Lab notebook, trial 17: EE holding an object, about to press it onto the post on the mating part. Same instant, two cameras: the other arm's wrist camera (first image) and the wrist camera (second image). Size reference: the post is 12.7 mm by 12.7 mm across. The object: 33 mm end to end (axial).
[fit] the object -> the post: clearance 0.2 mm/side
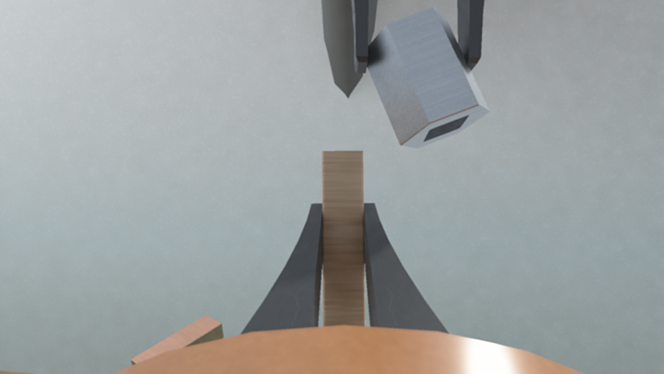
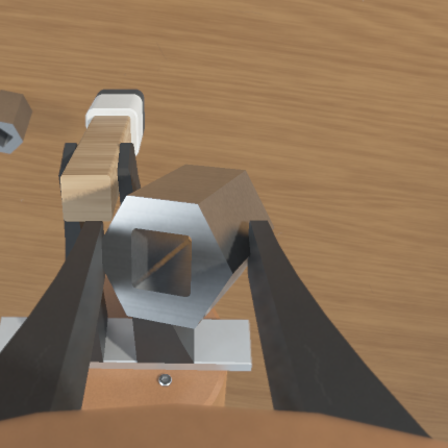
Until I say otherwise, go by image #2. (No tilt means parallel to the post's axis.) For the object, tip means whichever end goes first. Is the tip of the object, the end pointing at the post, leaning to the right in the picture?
Yes
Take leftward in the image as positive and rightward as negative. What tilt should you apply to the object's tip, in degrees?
21°
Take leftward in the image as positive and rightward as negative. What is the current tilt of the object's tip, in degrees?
-21°
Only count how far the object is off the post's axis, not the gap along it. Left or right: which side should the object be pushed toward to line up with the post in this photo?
left
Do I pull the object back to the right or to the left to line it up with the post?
left
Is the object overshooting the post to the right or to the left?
right
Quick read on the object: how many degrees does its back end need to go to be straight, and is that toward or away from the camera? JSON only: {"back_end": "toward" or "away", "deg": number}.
{"back_end": "away", "deg": 3}
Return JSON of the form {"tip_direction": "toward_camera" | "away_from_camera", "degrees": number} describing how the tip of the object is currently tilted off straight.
{"tip_direction": "away_from_camera", "degrees": 3}
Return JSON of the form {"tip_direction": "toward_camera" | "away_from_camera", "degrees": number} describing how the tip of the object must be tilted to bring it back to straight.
{"tip_direction": "toward_camera", "degrees": 3}
